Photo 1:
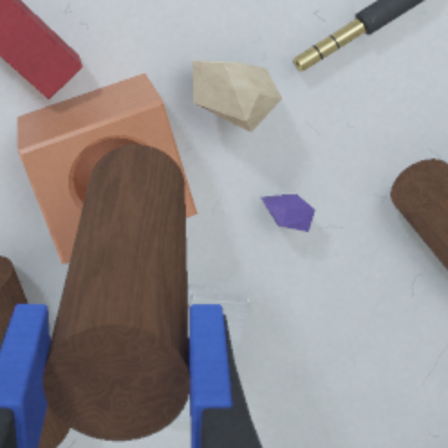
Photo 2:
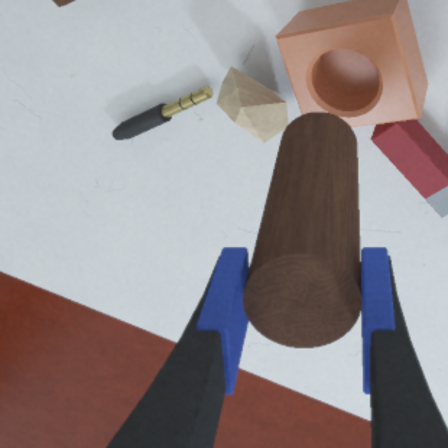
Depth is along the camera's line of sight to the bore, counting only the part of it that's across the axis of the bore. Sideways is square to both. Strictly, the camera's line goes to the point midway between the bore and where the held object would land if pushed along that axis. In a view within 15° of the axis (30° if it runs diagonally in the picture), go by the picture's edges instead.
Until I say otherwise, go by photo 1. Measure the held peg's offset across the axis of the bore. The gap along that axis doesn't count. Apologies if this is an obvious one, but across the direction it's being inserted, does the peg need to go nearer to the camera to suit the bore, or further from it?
further
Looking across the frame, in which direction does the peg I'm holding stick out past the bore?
To the right.
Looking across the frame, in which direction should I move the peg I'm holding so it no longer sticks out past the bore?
To the left.
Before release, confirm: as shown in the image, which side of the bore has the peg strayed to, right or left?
Right
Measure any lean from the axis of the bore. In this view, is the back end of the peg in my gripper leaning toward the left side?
Yes
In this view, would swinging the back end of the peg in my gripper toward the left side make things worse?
Yes
